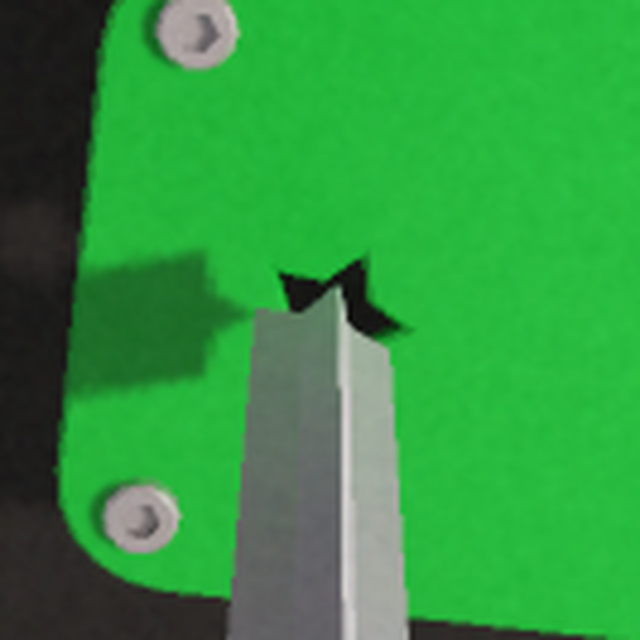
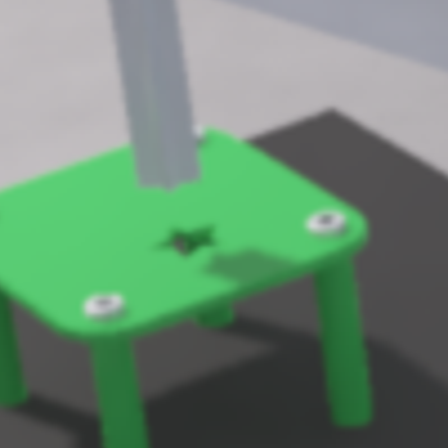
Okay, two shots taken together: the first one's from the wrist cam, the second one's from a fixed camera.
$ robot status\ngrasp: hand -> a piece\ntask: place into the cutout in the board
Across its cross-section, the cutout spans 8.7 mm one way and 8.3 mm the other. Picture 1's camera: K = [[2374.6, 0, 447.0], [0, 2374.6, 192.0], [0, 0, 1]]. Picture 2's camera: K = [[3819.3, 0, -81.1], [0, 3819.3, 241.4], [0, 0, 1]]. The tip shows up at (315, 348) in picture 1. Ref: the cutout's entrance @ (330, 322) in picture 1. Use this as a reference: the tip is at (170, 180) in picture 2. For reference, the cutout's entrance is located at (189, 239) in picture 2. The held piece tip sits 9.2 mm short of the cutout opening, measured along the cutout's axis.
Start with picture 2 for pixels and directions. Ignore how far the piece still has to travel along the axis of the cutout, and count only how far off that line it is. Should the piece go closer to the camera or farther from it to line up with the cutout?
Farther
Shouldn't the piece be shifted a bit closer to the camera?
No
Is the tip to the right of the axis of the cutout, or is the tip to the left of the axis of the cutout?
left
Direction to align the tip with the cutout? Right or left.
right
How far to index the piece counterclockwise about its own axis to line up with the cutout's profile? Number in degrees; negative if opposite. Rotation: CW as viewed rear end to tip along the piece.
-7
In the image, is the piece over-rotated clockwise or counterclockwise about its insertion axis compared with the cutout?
counterclockwise
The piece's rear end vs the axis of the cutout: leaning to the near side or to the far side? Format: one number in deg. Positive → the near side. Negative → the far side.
0
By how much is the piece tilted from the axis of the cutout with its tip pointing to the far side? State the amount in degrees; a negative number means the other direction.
0
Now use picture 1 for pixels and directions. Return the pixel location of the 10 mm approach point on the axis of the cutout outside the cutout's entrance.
(330, 386)
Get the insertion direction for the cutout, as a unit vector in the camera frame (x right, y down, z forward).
[-0.05, -0.31, 0.95]
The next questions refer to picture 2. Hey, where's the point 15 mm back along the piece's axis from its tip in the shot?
(153, 68)
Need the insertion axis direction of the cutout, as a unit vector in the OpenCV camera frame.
[0.16, 0.89, 0.43]
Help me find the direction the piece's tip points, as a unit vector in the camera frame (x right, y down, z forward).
[0.16, 0.89, 0.43]
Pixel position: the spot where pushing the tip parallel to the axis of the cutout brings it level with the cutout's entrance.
(180, 247)
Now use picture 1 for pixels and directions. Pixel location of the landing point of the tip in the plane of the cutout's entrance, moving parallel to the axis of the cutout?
(316, 290)
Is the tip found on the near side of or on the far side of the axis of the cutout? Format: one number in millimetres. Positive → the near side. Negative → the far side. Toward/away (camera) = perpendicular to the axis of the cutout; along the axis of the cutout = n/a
2
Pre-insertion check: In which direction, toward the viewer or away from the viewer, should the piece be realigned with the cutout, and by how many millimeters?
Away from the viewer, 2 mm
